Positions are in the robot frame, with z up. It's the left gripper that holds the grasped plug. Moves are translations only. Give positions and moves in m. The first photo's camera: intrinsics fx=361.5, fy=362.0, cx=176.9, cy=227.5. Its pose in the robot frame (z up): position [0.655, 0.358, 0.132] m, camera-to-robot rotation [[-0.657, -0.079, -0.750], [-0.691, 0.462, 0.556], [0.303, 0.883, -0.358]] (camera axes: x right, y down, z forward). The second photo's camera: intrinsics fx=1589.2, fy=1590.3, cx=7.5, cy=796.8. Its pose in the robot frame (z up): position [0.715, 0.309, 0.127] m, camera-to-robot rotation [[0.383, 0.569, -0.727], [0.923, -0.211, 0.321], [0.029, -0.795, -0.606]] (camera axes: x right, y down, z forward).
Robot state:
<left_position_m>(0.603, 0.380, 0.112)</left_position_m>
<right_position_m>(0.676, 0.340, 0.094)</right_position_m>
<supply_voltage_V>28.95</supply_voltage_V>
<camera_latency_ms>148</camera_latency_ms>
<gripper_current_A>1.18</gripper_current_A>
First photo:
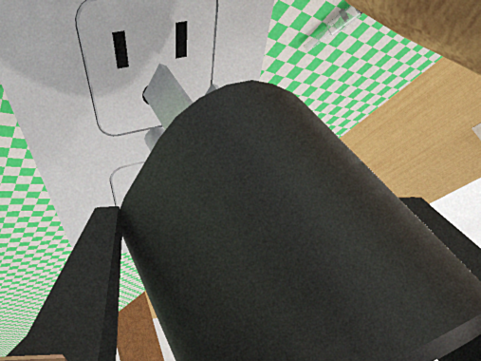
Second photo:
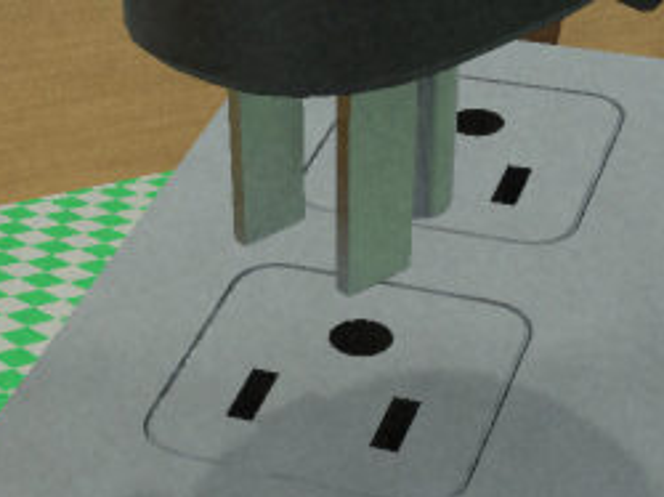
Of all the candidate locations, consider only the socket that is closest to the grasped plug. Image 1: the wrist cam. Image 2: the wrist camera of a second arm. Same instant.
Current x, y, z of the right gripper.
(0.676, 0.340, 0.094)
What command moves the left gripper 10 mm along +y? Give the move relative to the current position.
(0.000, 0.010, 0.000)
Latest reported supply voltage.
28.95 V
